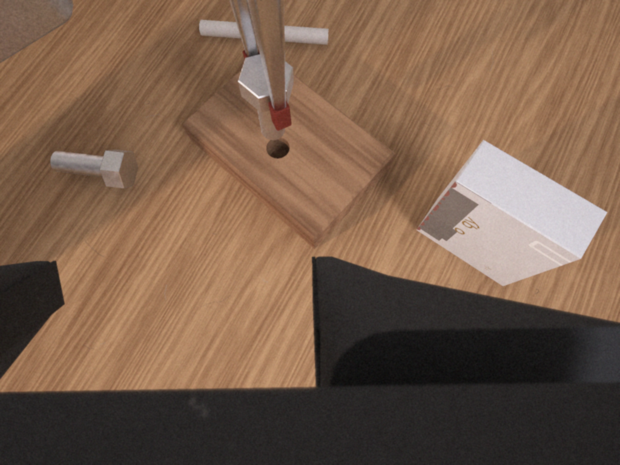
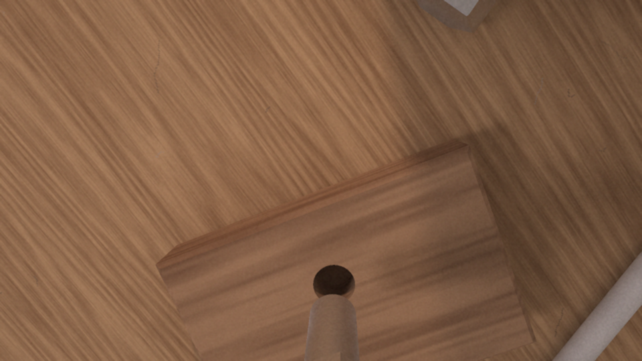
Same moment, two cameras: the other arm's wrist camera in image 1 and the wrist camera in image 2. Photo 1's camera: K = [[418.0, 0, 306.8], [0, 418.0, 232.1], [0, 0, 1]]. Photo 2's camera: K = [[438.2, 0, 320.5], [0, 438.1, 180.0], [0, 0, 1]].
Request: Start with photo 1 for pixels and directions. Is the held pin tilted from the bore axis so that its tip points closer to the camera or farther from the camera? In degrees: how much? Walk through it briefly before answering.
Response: If it were straight, the held pin would be seen about 30° from end-on
It's seen about 31° from end-on
Its rear end leans 31 - 30 = 1° farther from the camera, so its tip points closer to the camera
=> 1° closer

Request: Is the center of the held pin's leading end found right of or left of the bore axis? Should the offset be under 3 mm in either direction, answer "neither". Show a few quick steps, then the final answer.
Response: Tip at (273, 130), bore at (278, 147)
Gap along the axis ≈ 21.3 mm
Pushed straight in, it lands at (277, 148)
Its miss has a component of 1.1 px left
Scale that way ≈ 1.66 px/mm
Offset = 1.1 / 1.66 = 0.7 mm
=> neither

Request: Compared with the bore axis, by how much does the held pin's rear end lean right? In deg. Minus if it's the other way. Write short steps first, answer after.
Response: Tip at (273, 130)
30 mm back along its center line: (268, 98)
If it were straight, that would be at (266, 99)
The difference has a component of 2.4 px right
At about 2.07 px/mm, that's 2.4 / 2.07 = 1.2 mm
Its rear end leans asin(1.2 / 30) = 2° that way, so its tip points left
=> 2

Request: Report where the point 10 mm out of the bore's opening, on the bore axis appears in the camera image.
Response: (276, 139)

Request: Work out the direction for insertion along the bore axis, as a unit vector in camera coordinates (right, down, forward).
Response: [0.03, 0.27, 0.96]

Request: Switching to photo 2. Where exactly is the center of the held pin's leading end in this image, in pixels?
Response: (332, 313)

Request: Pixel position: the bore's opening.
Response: (334, 284)

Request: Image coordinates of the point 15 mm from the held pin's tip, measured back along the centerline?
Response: (332, 343)

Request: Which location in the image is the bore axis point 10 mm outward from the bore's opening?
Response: (333, 298)

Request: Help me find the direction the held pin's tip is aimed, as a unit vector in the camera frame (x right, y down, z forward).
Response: [0.04, -0.22, 0.97]

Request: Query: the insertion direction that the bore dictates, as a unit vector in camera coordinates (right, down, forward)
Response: [0.04, -0.18, 0.98]

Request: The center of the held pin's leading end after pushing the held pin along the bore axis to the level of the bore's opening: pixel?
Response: (333, 282)
